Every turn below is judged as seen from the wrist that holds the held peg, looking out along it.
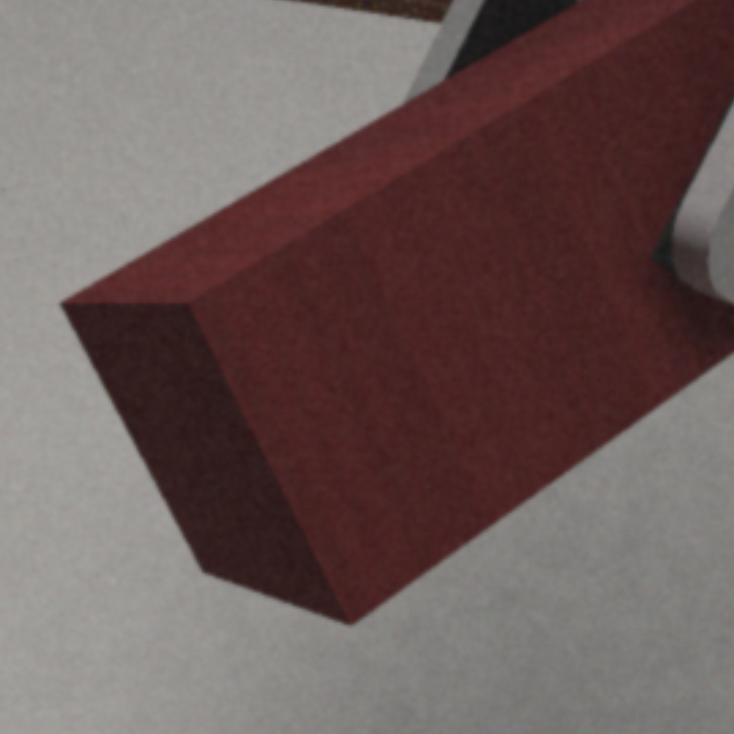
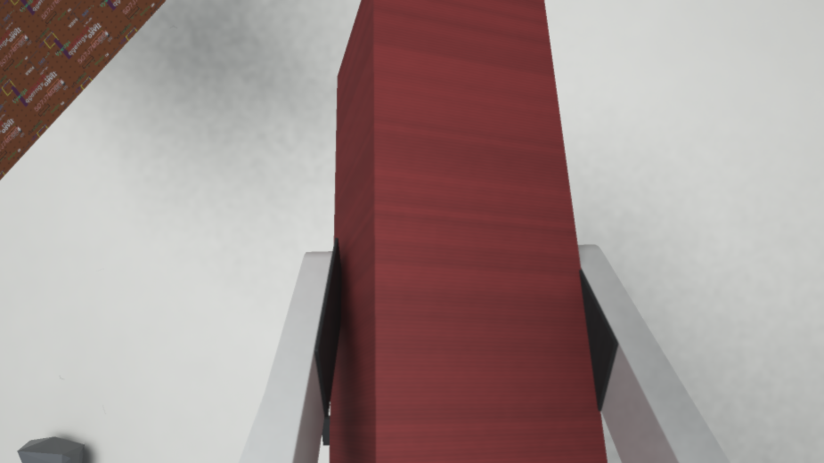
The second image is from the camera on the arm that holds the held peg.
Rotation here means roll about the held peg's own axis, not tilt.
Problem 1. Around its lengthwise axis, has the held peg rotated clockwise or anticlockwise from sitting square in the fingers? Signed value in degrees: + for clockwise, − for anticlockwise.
+18
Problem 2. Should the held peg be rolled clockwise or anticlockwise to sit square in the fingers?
anticlockwise
